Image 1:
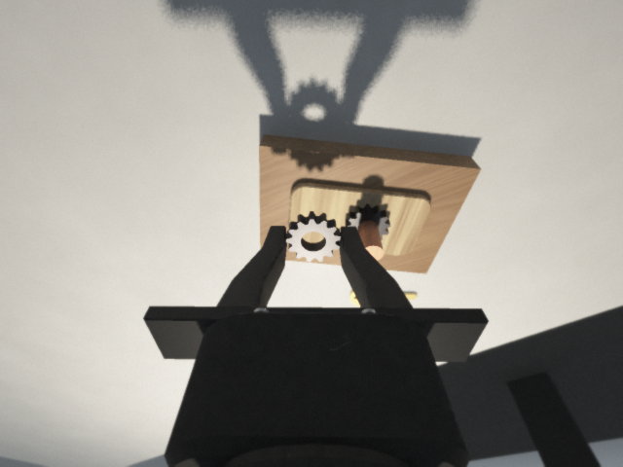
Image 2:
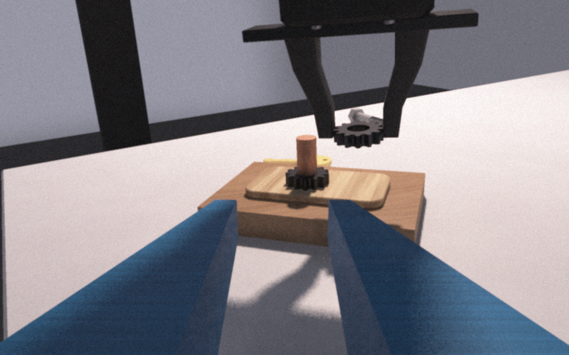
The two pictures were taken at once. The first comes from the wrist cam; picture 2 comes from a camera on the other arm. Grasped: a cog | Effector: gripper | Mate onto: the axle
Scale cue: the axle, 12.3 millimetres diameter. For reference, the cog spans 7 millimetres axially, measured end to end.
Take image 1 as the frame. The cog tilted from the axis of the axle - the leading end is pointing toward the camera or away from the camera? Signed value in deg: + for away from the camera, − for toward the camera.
3
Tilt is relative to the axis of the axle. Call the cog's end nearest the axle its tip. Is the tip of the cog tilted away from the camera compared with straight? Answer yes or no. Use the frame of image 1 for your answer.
yes
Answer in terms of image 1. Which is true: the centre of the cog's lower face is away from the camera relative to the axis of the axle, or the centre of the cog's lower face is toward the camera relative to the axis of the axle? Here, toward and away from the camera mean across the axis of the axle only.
Toward
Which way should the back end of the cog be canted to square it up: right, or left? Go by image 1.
It should be canted left.
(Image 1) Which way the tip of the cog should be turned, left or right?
It should be turned to the right.
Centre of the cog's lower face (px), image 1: (313, 233)
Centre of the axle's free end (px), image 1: (372, 254)
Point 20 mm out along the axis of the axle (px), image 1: (377, 281)
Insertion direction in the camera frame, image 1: [0.05, -0.65, 0.76]
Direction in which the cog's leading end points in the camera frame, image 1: [0.01, -0.60, 0.80]
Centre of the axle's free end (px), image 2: (306, 137)
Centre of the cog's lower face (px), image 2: (358, 140)
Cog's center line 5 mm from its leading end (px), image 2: (358, 131)
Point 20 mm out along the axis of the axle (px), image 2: (305, 104)
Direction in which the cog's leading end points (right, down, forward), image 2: [0.09, 0.91, 0.39]
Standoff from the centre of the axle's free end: 3.6 mm
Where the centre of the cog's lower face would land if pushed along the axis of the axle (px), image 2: (358, 146)
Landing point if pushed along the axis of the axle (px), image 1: (313, 228)
